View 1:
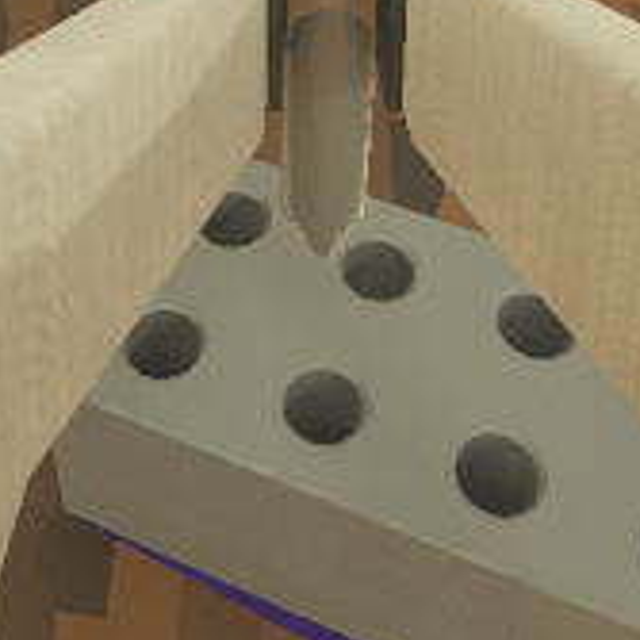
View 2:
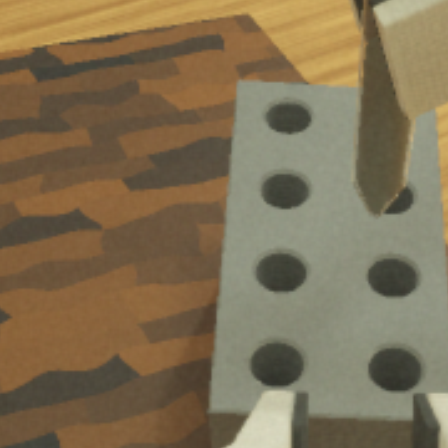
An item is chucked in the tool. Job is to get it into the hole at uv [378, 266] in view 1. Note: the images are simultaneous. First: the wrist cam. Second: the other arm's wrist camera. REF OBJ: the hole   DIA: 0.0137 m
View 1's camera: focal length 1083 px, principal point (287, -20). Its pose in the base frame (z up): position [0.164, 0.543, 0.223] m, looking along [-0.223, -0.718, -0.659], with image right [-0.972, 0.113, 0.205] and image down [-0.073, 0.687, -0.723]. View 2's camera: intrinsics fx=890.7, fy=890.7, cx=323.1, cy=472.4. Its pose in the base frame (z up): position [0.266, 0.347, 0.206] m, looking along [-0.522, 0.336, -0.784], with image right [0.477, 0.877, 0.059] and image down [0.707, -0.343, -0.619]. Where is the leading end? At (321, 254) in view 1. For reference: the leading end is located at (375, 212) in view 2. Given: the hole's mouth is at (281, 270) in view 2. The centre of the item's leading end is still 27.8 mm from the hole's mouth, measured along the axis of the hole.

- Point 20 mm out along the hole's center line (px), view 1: (389, 197)
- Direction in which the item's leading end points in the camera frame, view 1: [-0.01, 0.81, 0.58]
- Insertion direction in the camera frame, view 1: [-0.05, 0.78, 0.62]
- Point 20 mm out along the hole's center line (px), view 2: (282, 215)
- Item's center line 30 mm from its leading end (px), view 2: (386, 112)
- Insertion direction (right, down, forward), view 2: [-0.06, 0.47, 0.88]
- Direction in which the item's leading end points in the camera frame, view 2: [-0.02, 0.43, 0.90]
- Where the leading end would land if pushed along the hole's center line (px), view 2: (363, 289)
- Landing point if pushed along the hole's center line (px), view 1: (311, 353)
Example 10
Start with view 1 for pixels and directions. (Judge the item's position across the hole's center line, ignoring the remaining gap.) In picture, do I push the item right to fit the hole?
Yes
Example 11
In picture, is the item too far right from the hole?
No
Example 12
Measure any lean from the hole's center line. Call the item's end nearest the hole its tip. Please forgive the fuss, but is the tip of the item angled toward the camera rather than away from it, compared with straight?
Yes
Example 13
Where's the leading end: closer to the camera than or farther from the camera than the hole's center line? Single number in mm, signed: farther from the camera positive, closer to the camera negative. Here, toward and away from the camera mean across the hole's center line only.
-20.4
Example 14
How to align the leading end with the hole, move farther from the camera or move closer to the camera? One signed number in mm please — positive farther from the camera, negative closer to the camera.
20.4
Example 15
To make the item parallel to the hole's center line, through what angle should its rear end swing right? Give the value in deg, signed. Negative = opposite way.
3
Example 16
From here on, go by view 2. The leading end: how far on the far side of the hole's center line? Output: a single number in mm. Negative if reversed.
-4.1
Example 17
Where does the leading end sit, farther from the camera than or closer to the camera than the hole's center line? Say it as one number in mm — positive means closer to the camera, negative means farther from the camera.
4.1
